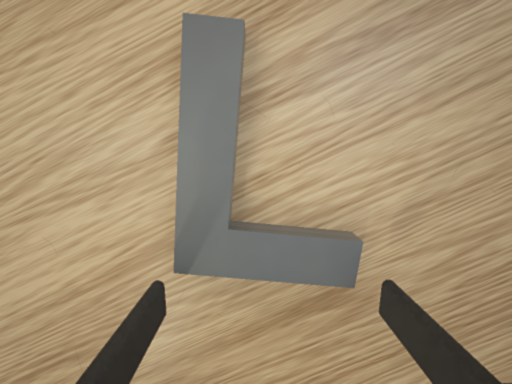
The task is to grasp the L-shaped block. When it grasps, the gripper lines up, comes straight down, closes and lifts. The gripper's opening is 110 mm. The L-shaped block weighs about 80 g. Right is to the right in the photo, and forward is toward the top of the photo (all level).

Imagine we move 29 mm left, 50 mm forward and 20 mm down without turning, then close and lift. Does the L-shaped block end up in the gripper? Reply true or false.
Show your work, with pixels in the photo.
Open fingertips: [122, 194] and [317, 194]
Their height above the table: 6 mm
Way in: clear.
The fingers overlap it by 10 mm from their tips.
Width at the pads: 28 mm
Once gripped, the pads press on it head-on.
Weight: about 80 g
Center of mass: [240, 194], 18 mm horizontally from the middle of where it's gripped
The pads can hold that.
Answer: true

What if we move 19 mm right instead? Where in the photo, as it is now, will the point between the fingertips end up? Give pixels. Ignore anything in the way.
[309, 296]
